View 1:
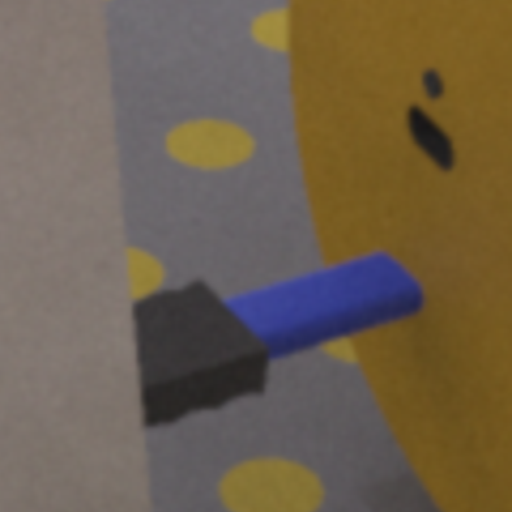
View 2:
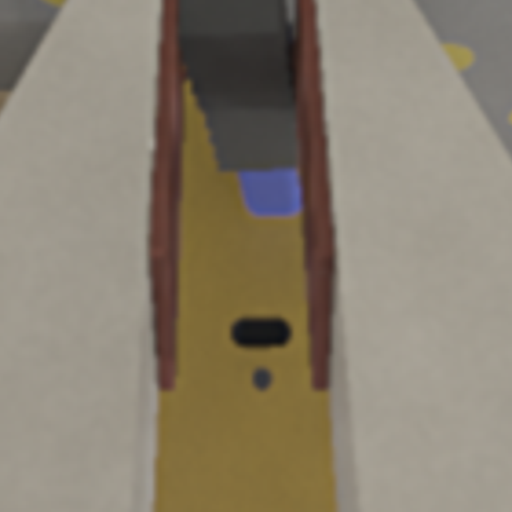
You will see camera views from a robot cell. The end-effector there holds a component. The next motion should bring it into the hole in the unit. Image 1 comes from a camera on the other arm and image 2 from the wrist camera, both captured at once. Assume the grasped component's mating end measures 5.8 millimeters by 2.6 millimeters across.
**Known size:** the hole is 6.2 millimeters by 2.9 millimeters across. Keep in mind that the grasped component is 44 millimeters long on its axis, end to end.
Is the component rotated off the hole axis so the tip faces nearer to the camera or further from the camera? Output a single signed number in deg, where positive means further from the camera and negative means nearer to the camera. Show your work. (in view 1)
Tip at (400, 282)
10 mm back along its center line: (278, 320)
If it were straight, that would be at (271, 317)
The difference has a component of 6.1 px nearer to the camera
At about 6.09 px/mm, that's 6.1 / 6.09 = 1.0 mm
Its tail end leans asin(1.0 / 10) = 6° that way, so its tip points further from the camera
Answer: 6

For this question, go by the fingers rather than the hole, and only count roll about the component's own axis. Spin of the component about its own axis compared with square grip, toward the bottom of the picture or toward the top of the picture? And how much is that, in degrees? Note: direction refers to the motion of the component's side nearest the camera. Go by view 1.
Down, 2°

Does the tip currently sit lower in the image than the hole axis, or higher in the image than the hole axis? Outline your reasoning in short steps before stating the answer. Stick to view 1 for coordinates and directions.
Tip at (400, 282), hole at (430, 138)
Gap along the axis ≈ 0.4 mm
Pushed straight in, it lands at (405, 280)
Its miss has a component of 131.6 px toward the bottom of the picture
Scale that way ≈ 14.88 px/mm
Offset = 131.6 / 14.88 = 8.8 mm
Answer: Lower

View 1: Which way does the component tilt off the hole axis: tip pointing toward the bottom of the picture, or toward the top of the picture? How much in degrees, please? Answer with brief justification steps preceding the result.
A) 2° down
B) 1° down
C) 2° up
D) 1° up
Tip at (400, 282)
10 mm back along its center line: (278, 320)
If it were straight, that would be at (271, 317)
The difference has a component of 4.2 px toward the bottom of the picture
At about 15.04 px/mm, that's 4.2 / 15.04 = 0.3 mm
Its tail end leans asin(0.3 / 10) = 2° that way, so its tip points toward the top of the picture
Answer: C

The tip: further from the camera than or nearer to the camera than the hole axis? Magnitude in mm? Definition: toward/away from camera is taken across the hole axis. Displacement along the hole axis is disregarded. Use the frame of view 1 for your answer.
Further, 9.1 mm

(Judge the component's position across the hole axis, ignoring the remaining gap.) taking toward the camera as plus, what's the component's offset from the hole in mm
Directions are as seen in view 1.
-9.1 mm
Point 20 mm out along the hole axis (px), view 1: (159, 206)
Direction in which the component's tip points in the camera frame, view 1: [0.80, -0.18, 0.57]
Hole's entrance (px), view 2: (261, 332)
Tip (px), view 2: (274, 203)
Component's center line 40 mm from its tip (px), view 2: (234, 28)
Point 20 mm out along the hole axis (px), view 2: (262, 256)
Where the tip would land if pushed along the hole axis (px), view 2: (274, 204)
